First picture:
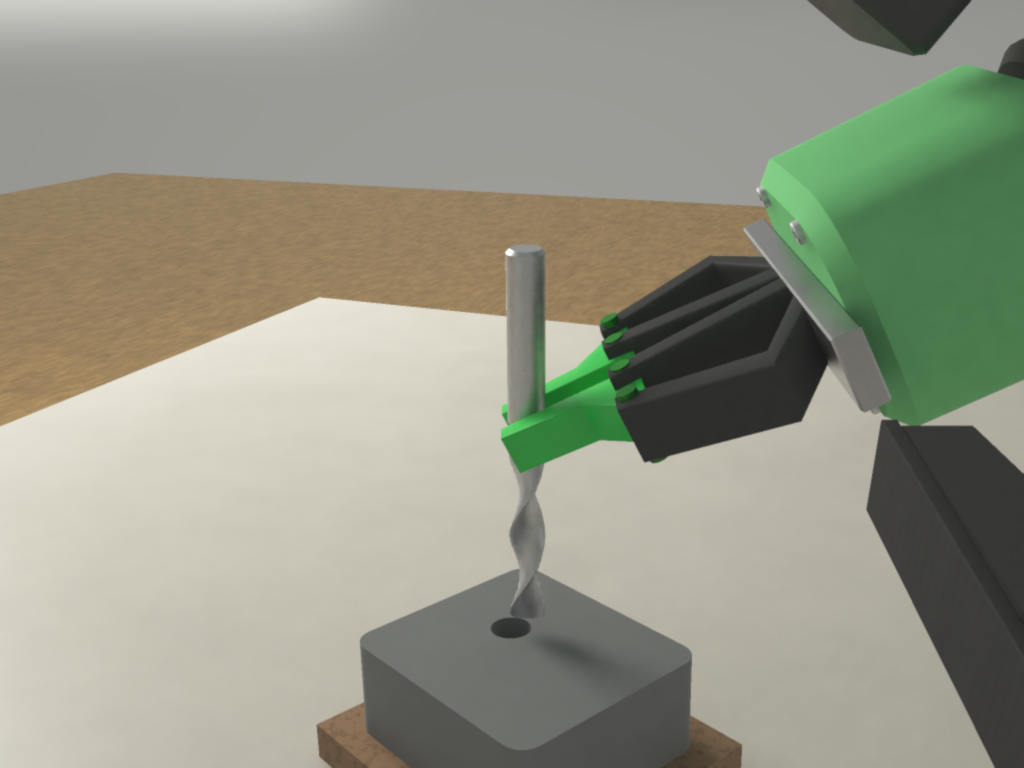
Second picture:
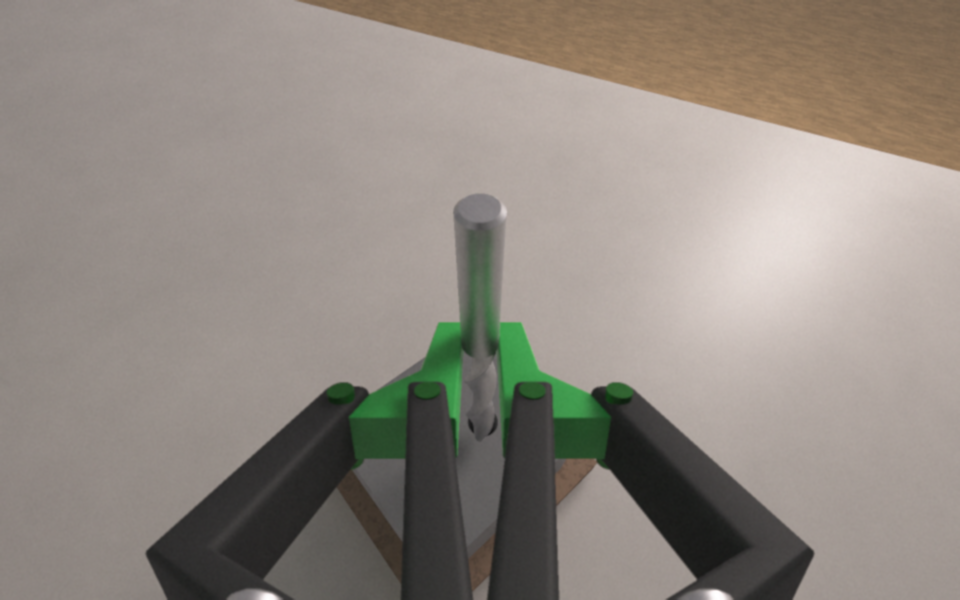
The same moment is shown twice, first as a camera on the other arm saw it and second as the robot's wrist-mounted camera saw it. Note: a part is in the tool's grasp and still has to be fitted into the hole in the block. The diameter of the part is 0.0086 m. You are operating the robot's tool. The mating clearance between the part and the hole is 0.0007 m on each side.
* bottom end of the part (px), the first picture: [527, 614]
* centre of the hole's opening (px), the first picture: [511, 627]
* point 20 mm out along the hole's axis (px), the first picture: [509, 553]
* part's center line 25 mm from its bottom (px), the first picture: [527, 522]
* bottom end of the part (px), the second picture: [479, 428]
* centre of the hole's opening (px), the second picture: [482, 421]
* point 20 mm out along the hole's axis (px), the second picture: [486, 394]
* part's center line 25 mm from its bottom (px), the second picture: [479, 393]
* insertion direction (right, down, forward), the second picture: [-0.05, 0.62, 0.79]
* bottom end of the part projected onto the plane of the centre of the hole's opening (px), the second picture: [479, 434]
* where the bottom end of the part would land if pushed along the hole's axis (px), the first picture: [528, 630]

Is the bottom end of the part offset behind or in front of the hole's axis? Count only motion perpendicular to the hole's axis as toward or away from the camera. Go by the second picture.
in front

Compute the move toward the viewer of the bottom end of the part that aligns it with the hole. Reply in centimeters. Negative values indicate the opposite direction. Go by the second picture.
-0.43

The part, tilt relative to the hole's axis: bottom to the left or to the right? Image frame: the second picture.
right

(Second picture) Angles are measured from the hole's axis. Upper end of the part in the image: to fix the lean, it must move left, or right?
right

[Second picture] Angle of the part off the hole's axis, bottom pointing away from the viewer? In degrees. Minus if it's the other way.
1
